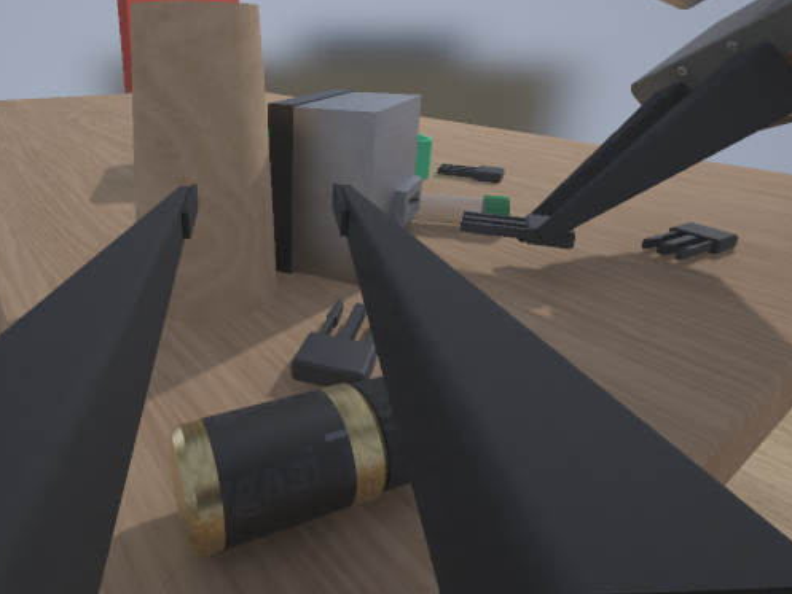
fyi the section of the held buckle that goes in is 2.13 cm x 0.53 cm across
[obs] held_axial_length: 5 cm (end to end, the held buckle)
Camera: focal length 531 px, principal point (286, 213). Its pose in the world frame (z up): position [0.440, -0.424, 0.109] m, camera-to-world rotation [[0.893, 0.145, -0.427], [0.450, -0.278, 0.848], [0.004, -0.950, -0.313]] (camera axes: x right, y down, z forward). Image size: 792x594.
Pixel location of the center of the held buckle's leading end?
(462, 220)

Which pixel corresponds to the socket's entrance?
(413, 200)

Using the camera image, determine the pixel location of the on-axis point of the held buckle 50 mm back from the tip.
(571, 233)

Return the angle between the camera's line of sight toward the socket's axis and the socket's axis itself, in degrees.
78°

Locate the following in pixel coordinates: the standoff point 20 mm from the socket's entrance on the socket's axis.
(452, 206)

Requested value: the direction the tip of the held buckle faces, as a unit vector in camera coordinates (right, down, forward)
[-0.93, -0.12, 0.35]

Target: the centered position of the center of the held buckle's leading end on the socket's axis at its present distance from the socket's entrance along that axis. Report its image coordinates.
(463, 207)

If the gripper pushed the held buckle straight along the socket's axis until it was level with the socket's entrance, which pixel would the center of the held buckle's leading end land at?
(412, 213)

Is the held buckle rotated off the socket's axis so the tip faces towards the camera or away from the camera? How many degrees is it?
towards, 5°

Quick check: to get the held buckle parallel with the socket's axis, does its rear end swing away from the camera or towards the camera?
towards

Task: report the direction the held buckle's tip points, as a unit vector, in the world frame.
[-1.00, -0.09, 0.00]

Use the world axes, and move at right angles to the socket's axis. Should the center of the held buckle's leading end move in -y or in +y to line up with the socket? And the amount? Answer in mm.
Unclear from this view: probably between 8 mm -y and 3 mm +y. I'd look again from closer, or from another side.

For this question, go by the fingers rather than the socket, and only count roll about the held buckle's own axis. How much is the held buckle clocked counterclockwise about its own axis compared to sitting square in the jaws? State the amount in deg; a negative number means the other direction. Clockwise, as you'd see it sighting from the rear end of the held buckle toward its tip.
22

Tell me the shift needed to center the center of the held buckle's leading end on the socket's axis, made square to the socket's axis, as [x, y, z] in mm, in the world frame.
[0.0, 0.3, 7.0]

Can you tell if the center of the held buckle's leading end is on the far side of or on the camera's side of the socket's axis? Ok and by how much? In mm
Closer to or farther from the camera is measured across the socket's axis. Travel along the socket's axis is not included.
Can't tell exactly from this view: probably between 9 mm to the camera's side and 7 mm to the far side. A closer look or another angle would help.

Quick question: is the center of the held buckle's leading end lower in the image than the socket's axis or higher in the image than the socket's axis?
lower

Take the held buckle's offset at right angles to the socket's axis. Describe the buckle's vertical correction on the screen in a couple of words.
Move it up

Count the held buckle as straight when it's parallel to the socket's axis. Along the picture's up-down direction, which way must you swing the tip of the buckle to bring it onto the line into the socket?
Upward

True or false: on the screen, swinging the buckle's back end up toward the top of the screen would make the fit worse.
True
